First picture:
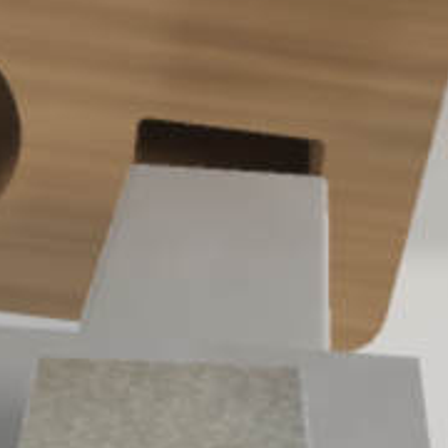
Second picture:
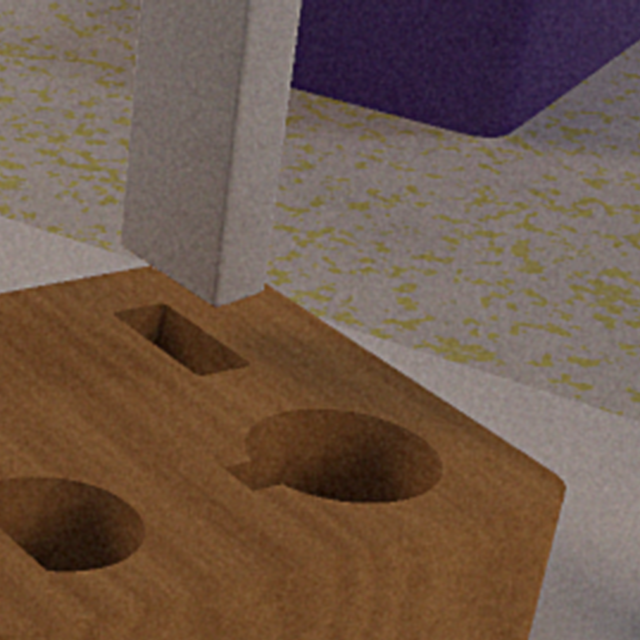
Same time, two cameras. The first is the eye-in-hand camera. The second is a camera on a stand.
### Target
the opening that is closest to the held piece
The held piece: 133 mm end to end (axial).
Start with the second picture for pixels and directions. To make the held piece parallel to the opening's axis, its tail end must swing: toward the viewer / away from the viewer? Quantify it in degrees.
5° away
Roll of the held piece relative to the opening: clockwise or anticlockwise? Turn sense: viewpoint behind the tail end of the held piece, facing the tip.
Anticlockwise
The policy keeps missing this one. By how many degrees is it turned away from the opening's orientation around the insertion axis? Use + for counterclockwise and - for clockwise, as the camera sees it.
5°
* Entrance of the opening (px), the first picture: (226, 167)
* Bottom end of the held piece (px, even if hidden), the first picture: (225, 208)
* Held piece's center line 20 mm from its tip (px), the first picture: (218, 257)
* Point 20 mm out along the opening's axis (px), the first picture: (224, 221)
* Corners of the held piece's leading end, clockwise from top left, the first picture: (136, 168), (320, 181), (312, 247), (135, 234)
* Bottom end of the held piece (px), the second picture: (190, 270)
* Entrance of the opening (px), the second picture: (180, 338)
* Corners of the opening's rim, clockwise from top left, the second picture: (110, 312), (164, 302), (253, 365), (198, 376)
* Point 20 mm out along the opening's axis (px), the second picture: (193, 250)
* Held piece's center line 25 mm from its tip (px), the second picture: (202, 159)
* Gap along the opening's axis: 15.6 mm
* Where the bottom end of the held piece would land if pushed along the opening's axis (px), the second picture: (180, 338)
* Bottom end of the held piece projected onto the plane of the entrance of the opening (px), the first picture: (227, 167)
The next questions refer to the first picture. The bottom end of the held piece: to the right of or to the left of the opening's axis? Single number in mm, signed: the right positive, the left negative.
0.1
